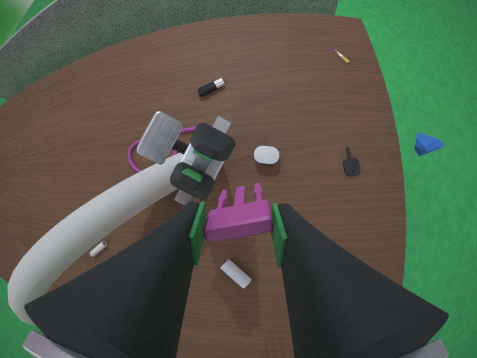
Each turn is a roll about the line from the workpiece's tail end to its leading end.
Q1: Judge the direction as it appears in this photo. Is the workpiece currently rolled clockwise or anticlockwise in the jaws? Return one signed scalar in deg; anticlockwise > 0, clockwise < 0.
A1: 14.0

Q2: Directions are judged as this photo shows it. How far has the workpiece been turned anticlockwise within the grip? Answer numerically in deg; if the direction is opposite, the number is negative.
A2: 14.0

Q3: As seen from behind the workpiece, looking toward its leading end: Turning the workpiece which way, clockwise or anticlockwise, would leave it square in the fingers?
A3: clockwise

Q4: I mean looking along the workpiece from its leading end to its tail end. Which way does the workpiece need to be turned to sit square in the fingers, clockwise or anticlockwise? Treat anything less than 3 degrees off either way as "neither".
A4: anticlockwise
